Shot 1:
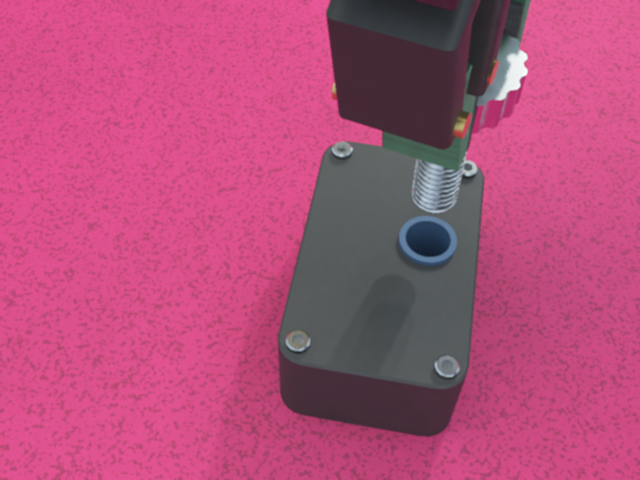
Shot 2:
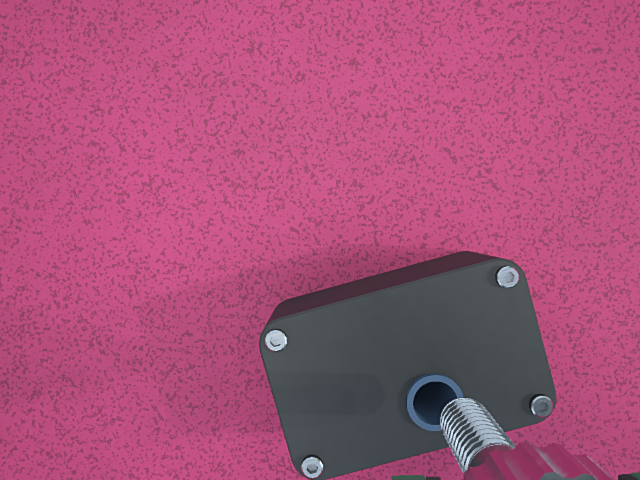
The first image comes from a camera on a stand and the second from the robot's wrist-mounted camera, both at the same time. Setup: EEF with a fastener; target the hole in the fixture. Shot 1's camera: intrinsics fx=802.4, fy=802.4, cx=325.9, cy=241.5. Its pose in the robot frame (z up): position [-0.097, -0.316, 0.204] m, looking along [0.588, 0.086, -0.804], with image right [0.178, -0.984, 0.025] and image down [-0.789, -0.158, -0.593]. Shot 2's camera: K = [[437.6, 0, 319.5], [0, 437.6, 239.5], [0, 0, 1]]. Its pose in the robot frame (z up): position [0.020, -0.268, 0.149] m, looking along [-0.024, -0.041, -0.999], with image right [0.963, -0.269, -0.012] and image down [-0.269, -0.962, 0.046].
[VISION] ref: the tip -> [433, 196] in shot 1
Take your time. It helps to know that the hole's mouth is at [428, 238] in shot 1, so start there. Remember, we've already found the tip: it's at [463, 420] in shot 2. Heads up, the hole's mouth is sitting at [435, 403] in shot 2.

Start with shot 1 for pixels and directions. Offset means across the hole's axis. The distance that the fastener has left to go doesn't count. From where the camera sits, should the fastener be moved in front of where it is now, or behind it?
in front

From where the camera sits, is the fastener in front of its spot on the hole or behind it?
behind

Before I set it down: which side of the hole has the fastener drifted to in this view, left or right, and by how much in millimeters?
Left, 0.8 millimeters
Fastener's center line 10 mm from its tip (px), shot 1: [438, 171]
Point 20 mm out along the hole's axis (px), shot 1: [438, 191]
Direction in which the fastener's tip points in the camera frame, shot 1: [0.00, 0.58, 0.82]
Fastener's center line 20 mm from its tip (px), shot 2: [492, 465]
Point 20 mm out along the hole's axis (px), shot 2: [457, 439]
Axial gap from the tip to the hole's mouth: 13.4 mm
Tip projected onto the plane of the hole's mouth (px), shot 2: [448, 397]
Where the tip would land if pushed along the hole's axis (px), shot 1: [427, 227]

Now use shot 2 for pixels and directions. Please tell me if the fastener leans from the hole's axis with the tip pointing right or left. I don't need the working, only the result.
Right

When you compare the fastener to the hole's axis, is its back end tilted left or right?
Left
